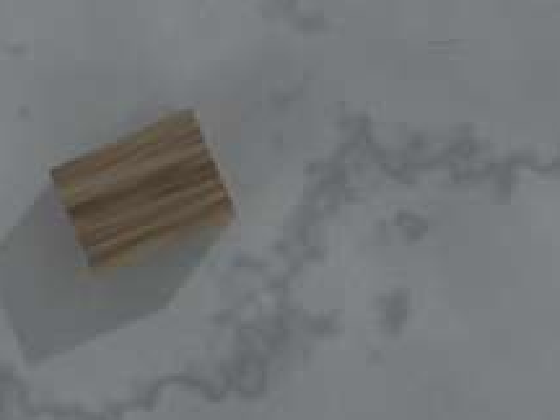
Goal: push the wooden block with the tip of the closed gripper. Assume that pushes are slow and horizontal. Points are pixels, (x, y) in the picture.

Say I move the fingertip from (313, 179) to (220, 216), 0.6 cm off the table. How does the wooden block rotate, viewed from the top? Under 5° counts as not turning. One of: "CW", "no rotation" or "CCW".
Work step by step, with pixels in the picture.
In the picture, it goes mostly left.
The center of mass is at (145, 192).
The push's line passes below the center of mass.
Pushing left, below the center of mass, turns it clockwise.
Answer: CW
